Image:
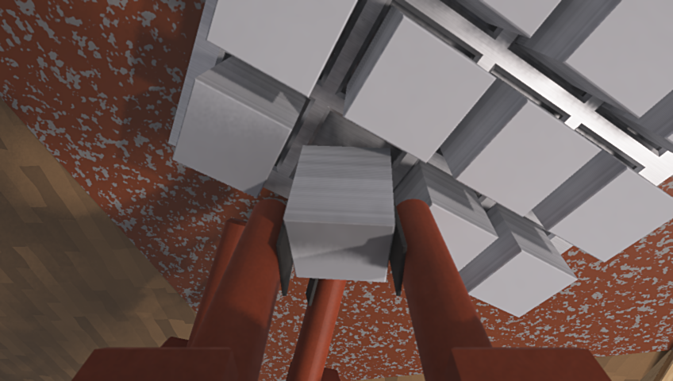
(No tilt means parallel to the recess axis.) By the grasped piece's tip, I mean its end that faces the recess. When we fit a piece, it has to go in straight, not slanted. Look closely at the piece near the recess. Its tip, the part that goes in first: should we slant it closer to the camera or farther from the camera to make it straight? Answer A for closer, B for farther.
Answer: B

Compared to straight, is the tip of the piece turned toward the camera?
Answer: Yes

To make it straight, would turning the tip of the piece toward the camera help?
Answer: No

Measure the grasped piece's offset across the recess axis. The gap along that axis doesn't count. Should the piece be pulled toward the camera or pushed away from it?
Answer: pushed

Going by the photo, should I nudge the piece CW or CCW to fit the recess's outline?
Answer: Nudge it 29.4° CW.

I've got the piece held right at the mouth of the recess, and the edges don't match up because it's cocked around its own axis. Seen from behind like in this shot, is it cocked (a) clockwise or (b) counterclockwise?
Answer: b

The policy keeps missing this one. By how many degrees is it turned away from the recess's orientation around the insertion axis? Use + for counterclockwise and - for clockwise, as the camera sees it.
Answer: 29.4°
